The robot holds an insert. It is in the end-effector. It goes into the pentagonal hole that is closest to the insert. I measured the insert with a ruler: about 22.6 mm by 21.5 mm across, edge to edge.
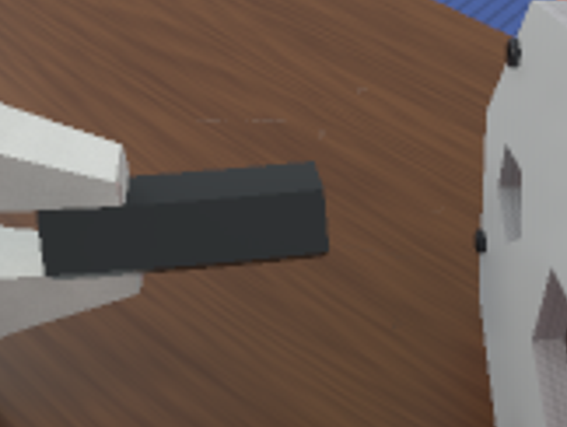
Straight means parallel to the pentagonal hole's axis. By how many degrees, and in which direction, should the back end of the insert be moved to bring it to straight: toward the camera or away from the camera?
4.4°, away from the camera
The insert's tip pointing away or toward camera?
away
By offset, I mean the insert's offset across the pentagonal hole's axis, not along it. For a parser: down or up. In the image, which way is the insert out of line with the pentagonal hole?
down
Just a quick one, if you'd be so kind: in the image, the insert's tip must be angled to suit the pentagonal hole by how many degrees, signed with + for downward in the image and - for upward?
+4.2°
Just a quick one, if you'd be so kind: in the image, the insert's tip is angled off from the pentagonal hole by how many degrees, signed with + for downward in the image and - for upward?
-4.2°
